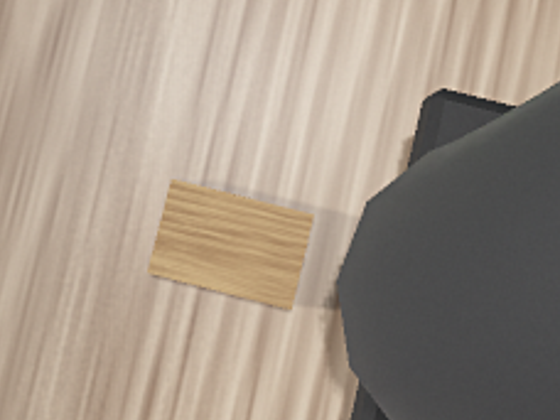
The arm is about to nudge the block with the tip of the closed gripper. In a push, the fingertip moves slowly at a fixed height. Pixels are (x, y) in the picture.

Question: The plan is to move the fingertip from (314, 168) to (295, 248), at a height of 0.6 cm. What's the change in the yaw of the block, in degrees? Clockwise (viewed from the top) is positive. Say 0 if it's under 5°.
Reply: 31
